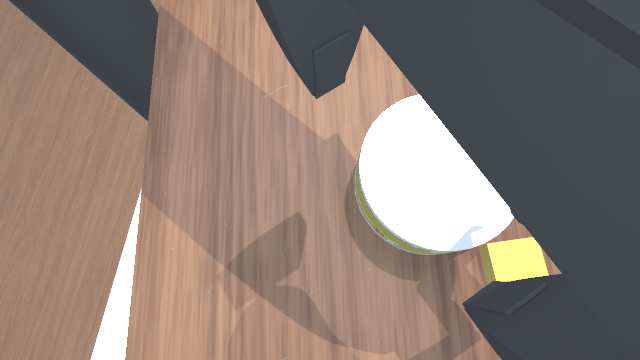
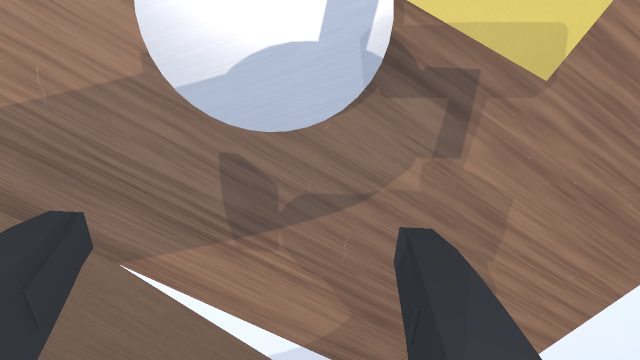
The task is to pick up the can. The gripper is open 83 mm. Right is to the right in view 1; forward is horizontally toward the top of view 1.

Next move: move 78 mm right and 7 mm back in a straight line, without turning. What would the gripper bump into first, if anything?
Nothing
